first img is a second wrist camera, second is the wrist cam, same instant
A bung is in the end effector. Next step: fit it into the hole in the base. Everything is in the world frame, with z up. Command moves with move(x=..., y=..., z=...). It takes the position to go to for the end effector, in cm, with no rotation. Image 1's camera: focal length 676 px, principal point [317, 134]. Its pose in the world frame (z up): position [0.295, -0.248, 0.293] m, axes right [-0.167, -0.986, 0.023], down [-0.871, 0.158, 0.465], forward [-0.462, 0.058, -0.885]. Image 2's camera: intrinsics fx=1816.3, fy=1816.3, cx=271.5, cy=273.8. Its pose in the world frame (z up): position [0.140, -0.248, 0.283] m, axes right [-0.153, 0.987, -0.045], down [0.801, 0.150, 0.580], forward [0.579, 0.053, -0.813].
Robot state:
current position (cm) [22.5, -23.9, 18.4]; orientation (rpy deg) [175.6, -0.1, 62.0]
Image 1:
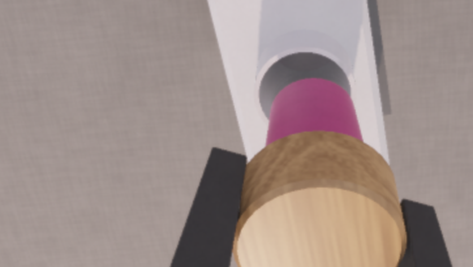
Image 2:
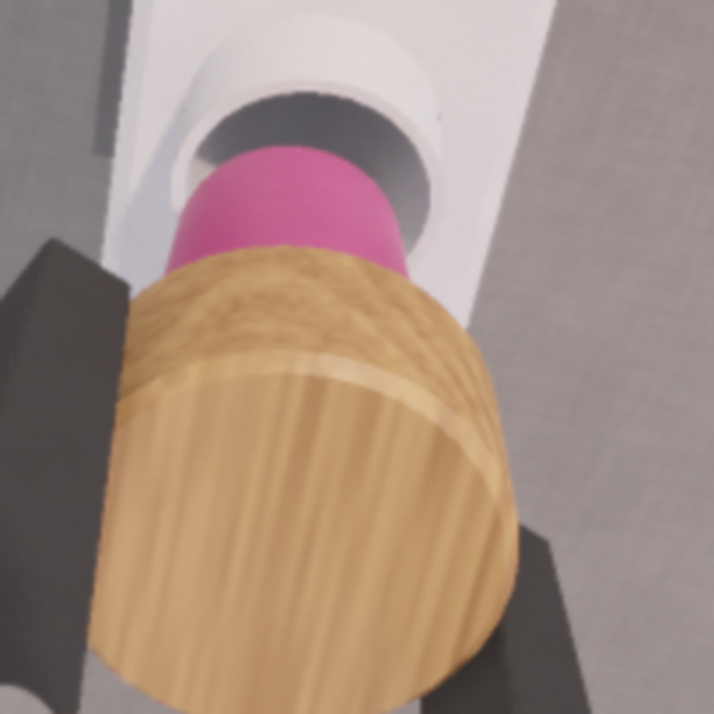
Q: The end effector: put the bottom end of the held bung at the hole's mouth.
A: move(x=22.6, y=-23.7, z=17.4)
